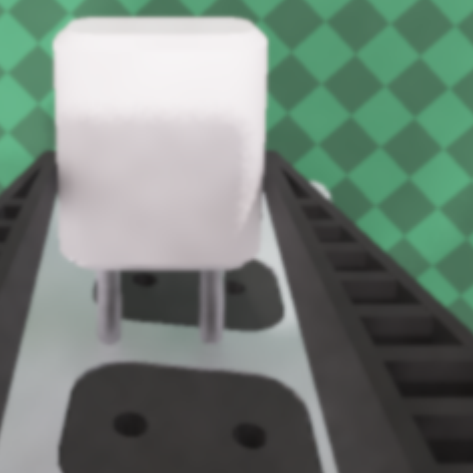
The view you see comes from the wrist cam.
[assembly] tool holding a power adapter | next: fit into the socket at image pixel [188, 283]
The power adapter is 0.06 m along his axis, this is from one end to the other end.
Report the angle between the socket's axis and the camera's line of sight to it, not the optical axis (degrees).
61
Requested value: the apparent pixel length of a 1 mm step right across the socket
4.6
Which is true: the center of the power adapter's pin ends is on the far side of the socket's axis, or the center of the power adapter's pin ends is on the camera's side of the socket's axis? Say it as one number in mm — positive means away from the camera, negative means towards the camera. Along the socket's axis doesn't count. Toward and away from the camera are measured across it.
-22.7
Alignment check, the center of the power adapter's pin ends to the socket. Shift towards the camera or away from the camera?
Away
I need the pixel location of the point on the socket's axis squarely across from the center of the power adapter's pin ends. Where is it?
x=188, y=279
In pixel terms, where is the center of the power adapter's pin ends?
x=160, y=339
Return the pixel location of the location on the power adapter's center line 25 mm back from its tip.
x=160, y=214
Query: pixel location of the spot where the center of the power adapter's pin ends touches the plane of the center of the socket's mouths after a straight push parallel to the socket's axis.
x=159, y=343
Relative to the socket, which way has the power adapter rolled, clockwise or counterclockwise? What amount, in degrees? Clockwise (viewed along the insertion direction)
2° counterclockwise
